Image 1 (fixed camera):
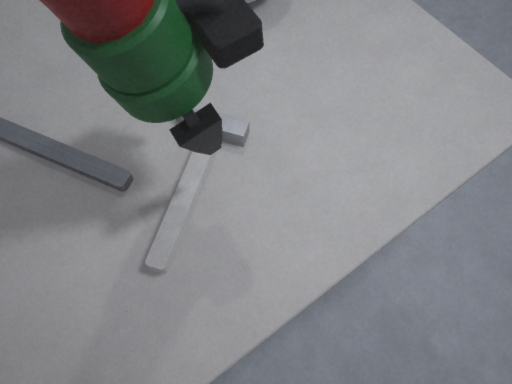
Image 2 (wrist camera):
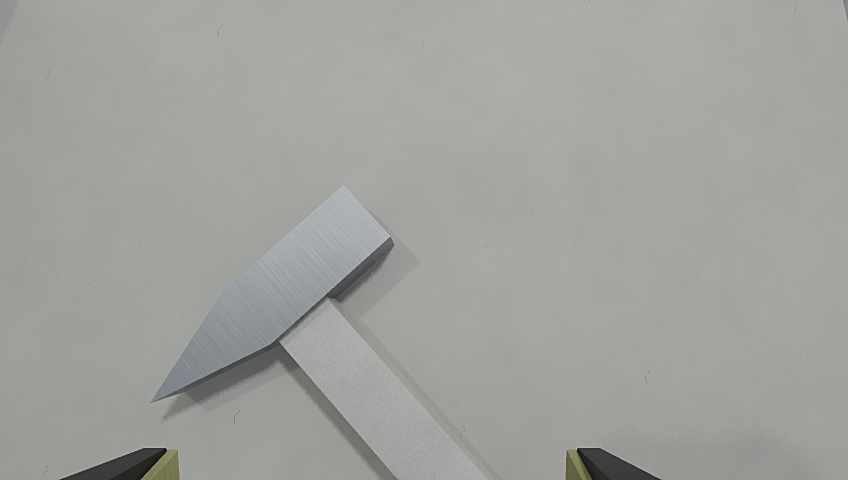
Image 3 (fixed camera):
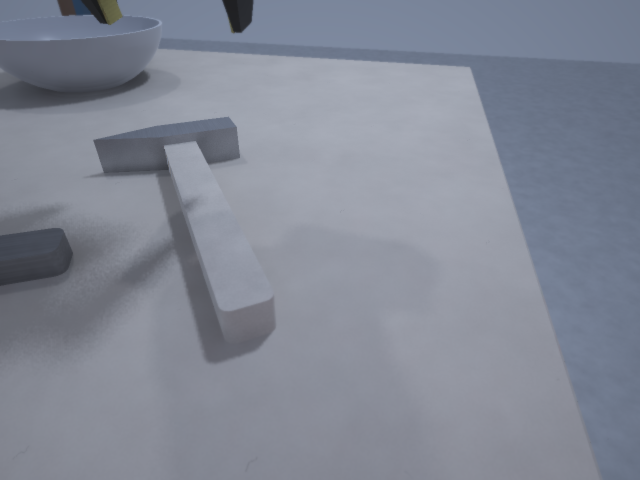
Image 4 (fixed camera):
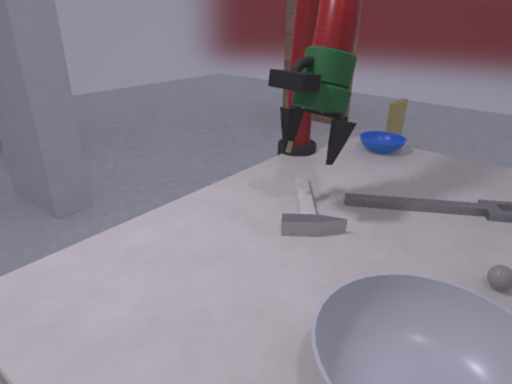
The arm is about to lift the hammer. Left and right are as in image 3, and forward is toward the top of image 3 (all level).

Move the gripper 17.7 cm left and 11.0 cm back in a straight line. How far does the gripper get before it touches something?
All the way
